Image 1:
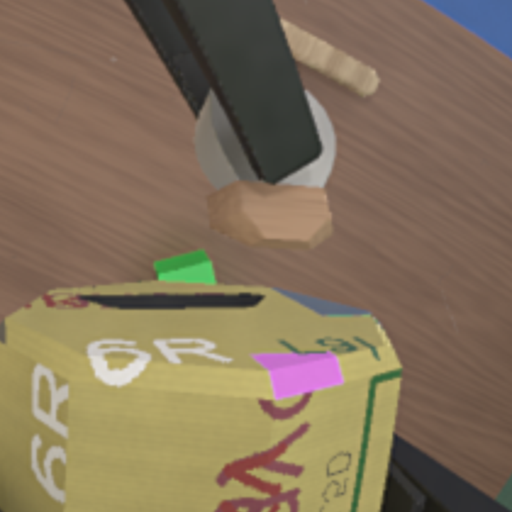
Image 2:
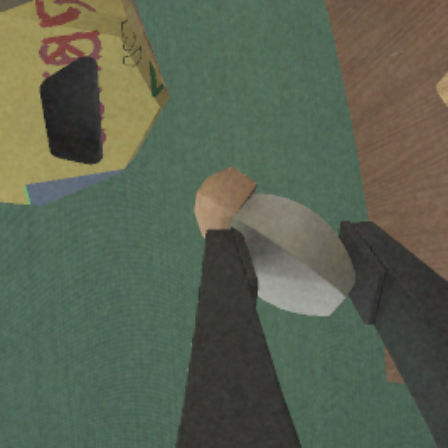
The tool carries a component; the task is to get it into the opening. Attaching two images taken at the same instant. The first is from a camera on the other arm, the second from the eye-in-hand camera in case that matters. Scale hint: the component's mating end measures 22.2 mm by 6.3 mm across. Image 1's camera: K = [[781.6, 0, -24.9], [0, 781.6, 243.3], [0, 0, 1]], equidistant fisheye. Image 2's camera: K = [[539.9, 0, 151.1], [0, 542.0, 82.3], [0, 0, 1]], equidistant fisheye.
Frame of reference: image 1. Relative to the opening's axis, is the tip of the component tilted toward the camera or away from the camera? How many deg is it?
toward, 34°

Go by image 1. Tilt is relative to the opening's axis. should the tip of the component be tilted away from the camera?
yes

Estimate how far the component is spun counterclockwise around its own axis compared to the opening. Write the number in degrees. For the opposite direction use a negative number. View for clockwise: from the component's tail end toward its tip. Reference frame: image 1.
3

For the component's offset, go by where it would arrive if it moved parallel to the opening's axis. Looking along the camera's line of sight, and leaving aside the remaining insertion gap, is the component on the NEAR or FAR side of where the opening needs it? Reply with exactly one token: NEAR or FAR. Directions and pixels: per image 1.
FAR

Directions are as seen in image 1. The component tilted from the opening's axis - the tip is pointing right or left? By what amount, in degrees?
right, 9°

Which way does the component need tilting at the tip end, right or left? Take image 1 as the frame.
Left
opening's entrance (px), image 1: (178, 301)
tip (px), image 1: (283, 244)
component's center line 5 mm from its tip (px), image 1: (278, 216)
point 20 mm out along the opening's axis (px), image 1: (183, 138)
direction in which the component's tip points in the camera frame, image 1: [-0.03, 0.89, -0.45]
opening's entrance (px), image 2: (72, 118)
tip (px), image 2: (200, 196)
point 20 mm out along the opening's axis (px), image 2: (93, 225)
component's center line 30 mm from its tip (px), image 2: (328, 288)
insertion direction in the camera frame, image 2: [-0.23, -0.67, 0.70]
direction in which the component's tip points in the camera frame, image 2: [-0.74, -0.50, 0.45]
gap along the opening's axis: 4.1 mm
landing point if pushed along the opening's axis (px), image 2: (194, 180)
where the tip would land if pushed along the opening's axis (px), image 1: (281, 270)
